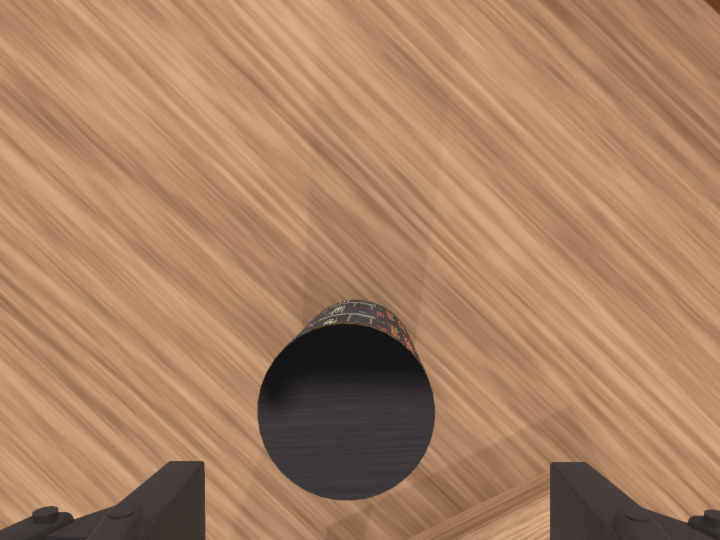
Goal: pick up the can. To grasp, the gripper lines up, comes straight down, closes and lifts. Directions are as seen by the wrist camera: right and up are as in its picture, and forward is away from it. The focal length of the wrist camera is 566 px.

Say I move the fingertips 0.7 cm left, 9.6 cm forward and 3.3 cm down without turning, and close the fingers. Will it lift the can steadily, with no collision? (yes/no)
no

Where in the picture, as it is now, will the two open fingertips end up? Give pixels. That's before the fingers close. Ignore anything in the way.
[249, 487] and [457, 487]

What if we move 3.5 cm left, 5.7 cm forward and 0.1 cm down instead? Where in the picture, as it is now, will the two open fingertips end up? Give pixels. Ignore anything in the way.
[149, 439] and [397, 440]

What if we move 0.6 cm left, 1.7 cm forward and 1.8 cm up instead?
[199, 414] and [508, 414]

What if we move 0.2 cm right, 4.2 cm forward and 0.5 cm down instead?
[245, 464] and [513, 465]

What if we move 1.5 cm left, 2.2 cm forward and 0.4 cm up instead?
[176, 457] and [474, 458]

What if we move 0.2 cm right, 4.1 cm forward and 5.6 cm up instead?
[246, 283] and [515, 281]
